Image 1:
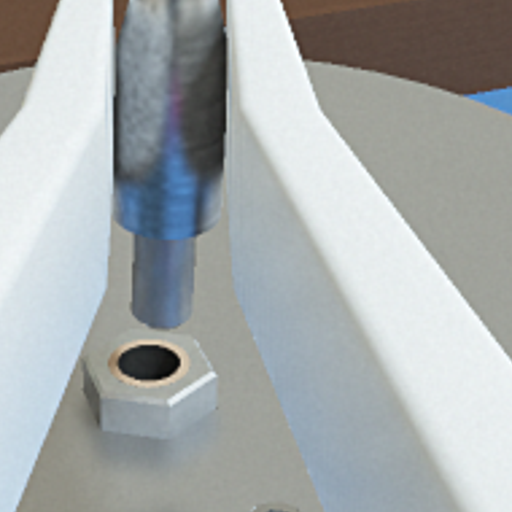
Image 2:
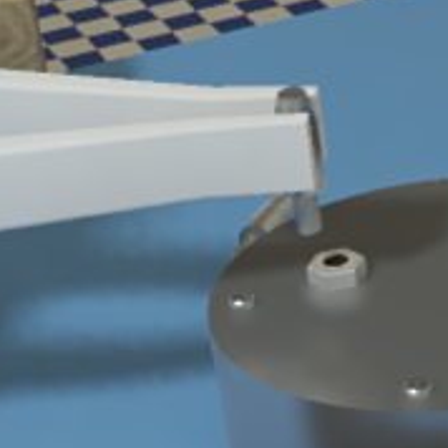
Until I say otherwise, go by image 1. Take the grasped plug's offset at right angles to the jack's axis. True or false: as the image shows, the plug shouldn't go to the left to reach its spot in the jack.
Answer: False
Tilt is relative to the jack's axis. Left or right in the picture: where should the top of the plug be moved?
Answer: Left
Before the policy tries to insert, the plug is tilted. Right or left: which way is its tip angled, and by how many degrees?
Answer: Left, 2 degrees
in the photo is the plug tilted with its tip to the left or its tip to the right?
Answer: left
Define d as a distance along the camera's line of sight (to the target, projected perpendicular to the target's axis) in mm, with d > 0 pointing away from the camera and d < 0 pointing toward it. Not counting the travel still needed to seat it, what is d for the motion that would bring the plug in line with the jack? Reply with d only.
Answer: 5
